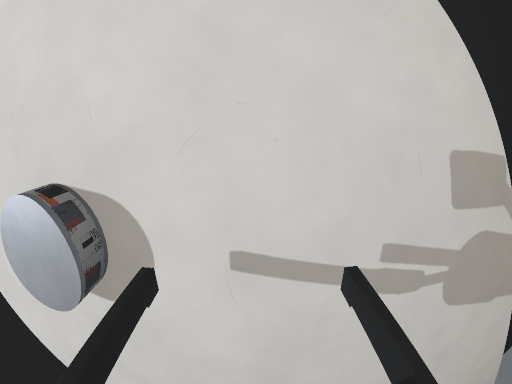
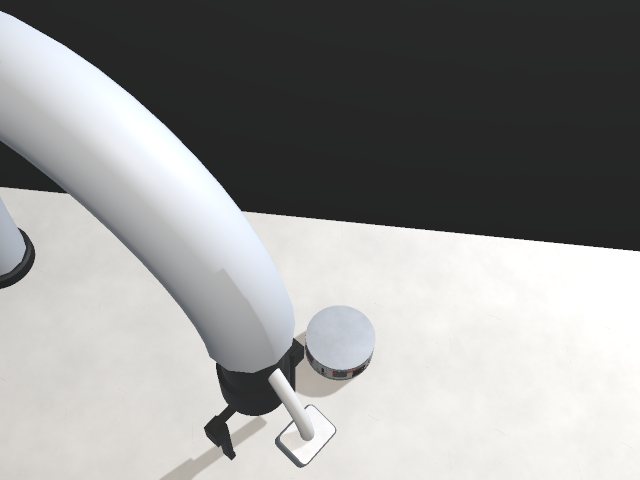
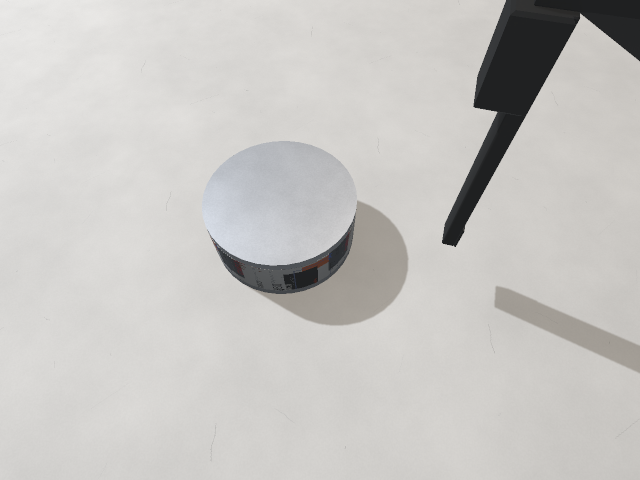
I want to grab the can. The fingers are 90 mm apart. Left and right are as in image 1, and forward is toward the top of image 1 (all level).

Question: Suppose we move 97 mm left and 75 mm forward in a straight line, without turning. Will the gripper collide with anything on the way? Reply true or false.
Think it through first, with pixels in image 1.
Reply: Path of the gripper's tip: [248, 283] to [54, 130]
Height above the table: 37 mm to 37 mm
Nothing is in the way.
Answer: false
